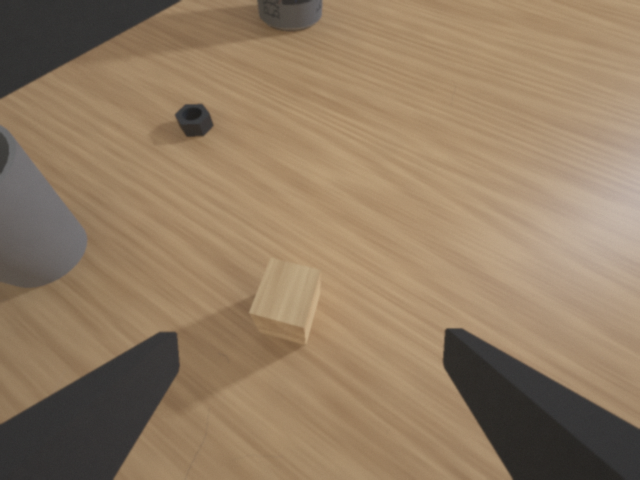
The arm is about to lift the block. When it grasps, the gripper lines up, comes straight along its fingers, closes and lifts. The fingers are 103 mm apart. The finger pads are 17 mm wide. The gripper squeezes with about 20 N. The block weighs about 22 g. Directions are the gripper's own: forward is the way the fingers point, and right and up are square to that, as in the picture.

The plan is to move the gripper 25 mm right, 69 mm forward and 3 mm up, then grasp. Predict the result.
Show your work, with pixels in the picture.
Open fingertips: (267, 286) and (438, 284)
Their height above the table: 16 mm
Way in: a finger hits the block at (258, 314).
Answer: A finger hits the block on the way in.

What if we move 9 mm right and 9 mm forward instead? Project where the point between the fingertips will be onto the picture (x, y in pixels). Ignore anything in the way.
(333, 337)

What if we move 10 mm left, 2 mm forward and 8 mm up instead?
(286, 326)

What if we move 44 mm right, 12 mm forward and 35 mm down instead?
(410, 406)
